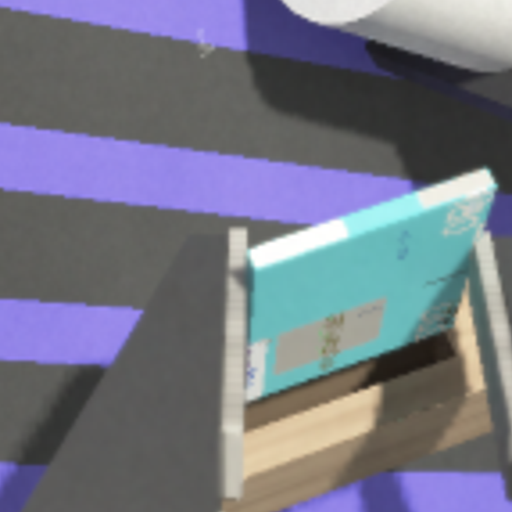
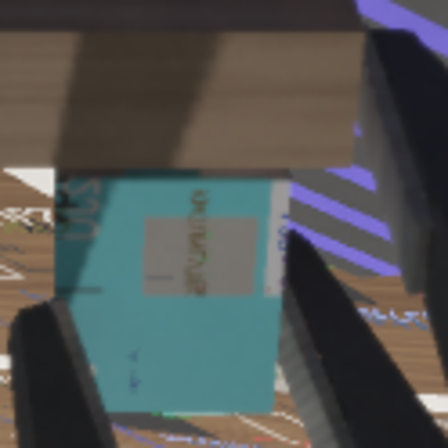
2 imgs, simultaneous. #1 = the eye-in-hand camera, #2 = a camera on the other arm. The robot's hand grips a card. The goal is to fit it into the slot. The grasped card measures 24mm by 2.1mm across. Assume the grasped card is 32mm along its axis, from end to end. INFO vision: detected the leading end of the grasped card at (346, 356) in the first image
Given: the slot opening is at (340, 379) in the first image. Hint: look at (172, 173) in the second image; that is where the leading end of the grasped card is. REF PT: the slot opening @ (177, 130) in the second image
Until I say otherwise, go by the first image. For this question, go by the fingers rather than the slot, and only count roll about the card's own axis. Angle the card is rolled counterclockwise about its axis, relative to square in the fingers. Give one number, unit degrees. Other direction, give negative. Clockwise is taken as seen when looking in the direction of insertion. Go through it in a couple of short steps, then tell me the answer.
Across its leading end, its midline runs from (241, 394) to (449, 319)
Square in the fingers, that would run from (233, 353) to (459, 359)
So it's rolled about 22° counterclockwise
Answer: 22

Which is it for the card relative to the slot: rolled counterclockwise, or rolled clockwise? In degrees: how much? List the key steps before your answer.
Across its leading end, its midline runs from (241, 394) to (449, 319)
Matched to the slot, that would run from (241, 394) to (449, 319)
So it's rolled about 0°
Answer: 0 deg
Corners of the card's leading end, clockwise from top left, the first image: (237, 385), (445, 311), (453, 328), (245, 403)
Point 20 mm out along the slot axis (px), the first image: (355, 301)
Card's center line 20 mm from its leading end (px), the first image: (362, 274)
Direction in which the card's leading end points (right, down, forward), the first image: [-0.03, 0.48, 0.87]
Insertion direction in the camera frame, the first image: [-0.02, 0.48, 0.87]
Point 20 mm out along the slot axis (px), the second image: (170, 284)
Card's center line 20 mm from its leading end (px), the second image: (165, 323)
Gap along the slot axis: 5.5 mm
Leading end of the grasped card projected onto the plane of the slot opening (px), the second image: (173, 128)
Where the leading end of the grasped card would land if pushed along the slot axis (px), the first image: (342, 376)
